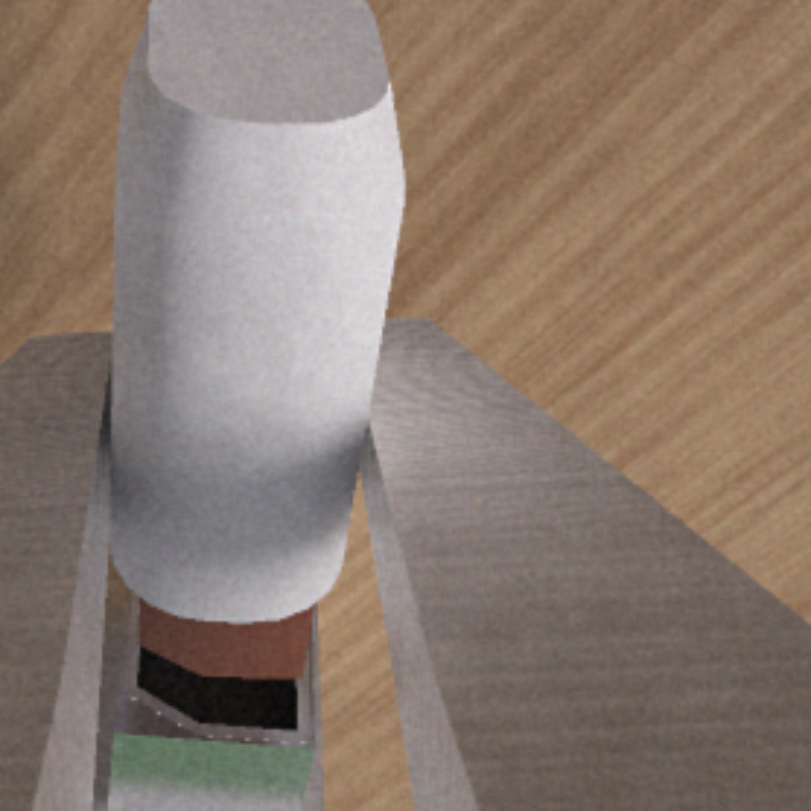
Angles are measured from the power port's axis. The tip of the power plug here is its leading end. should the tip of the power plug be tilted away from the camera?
yes

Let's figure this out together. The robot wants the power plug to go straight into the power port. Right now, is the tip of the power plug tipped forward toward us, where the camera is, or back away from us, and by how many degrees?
Forward toward us, 2 degrees.

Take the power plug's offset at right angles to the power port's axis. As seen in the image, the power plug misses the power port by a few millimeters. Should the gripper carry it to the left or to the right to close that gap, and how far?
To the right, 0.6 mm

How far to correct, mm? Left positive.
-0.6 mm

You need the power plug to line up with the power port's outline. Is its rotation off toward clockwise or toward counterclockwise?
It's off toward counterclockwise.

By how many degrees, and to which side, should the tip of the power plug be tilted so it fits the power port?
2° to the left

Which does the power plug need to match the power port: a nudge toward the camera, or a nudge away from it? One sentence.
It needs a nudge away from the camera.
